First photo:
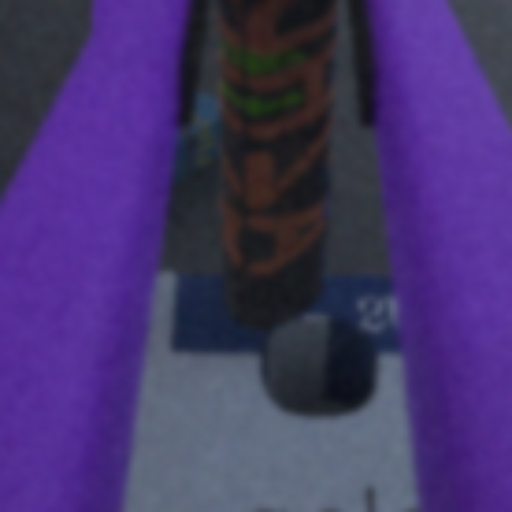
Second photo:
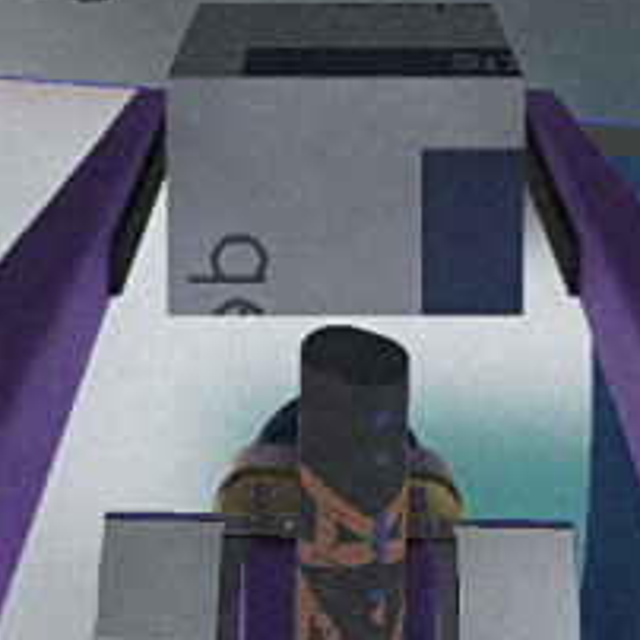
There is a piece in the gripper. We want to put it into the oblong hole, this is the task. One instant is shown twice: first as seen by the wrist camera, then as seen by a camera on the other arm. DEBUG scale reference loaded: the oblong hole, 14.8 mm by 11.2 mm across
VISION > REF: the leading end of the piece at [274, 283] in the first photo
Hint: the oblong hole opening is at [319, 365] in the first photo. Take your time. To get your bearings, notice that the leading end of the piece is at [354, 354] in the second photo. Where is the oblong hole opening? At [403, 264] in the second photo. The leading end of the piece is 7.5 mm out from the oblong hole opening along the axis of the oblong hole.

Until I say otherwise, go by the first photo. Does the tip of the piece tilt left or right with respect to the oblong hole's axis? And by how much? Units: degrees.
1° right

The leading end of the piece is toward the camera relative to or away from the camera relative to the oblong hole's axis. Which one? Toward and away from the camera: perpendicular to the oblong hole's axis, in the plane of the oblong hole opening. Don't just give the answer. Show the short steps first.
The first photo: tip at [274, 283], oblong hole at [319, 365]
The second photo: tip at [354, 354], oblong hole at [403, 264]
Let g be the gap along the axis, d the offset away from the first photo's camera, and s the offset to the right in the first photo
s ≈ -6.3 mm
In the first photo it looks 7.8 mm out along the axis: 0.48 g + 0.88 d + 0.03 s = 7.8
In the second photo it looks 9.3 mm out along the axis: 0.89 g + 0.46 d - 0.06 s = 9.3
Solving: g = 7.4 mm, d = 5.0 mm
So: away

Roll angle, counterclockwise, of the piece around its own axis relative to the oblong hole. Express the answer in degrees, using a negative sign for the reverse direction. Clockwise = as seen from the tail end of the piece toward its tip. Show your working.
Across its tip, its midline runs from [227, 307] to [320, 260]
Matched to the oblong hole, that would run from [222, 283] to [326, 283]
So it's rolled about 26° counterclockwise
So: +26

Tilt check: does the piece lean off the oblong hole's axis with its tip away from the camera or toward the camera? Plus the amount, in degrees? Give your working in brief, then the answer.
If it were straight, the piece would be seen about 31° from end-on
It's seen about 29° from end-on
Its tail end leans 31 - 29 = 2° toward the camera, so its tip points away from the camera
So: 2° away
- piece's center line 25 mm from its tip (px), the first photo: [276, 160]
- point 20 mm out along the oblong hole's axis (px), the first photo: [327, 264]
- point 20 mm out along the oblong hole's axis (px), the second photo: [403, 431]
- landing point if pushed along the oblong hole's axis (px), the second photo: [354, 288]
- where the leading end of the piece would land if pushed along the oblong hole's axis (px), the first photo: [272, 319]
